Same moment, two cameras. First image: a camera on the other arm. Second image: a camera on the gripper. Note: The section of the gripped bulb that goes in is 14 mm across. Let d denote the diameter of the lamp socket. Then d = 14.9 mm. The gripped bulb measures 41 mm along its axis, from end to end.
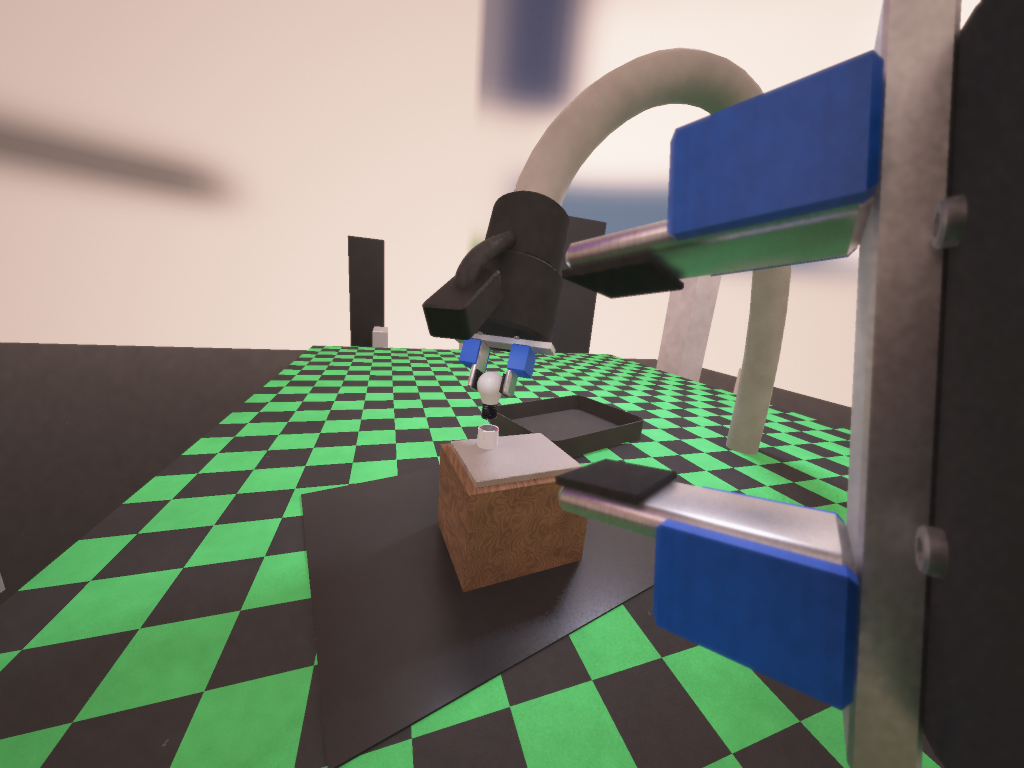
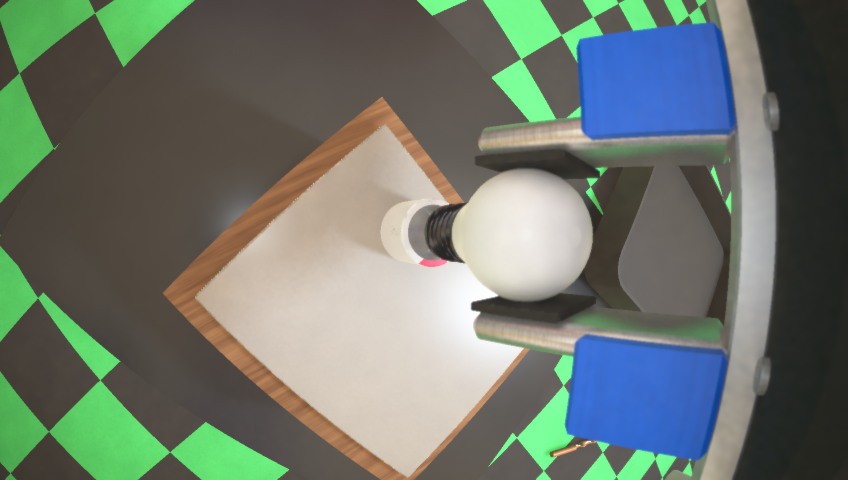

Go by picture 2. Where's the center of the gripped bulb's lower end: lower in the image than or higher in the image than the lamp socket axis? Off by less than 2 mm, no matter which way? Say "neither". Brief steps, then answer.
Leading end at (448, 232), lamp socket at (433, 232)
Gap along the axis ≈ 9.9 mm
Pushed straight in, it lands at (430, 232)
Its miss has a component of 0.4 px toward the top of the picture
Scale that way ≈ 3.78 px/mm
Offset = 0.4 / 3.78 = 0.1 mm
So: neither
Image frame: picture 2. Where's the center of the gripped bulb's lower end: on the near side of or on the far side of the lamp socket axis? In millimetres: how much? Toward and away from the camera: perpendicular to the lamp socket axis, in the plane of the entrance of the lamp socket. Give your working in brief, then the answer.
Picture 2: leading end at (448, 232), lamp socket at (433, 232)
Picture 1: leading end at (488, 417), lamp socket at (488, 427)
Let g be the gap along the axis, d the offset away from picture 2's camera, and s the offset downward in picture 2
s ≈ -0.1 mm
In picture 2 it looks 3.7 mm out along the axis: 0.45 g + 0.89 d = 3.7
In picture 1 it looks 8.9 mm out along the axis: 0.93 g + 0.34 d - 0.14 s = 8.9
Solving: g = 9.9 mm, d = -0.8 mm
So: near side, 0.8 mm
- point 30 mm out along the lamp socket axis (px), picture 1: (490, 395)
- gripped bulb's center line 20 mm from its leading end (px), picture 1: (490, 395)
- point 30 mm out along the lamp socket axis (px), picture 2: (500, 234)
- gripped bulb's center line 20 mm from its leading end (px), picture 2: (496, 234)
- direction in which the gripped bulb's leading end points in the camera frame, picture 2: [-0.43, -0.03, 0.90]
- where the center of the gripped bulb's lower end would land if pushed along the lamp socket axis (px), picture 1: (488, 428)
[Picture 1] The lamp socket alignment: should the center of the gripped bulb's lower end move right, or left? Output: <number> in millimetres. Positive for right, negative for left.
+0.4
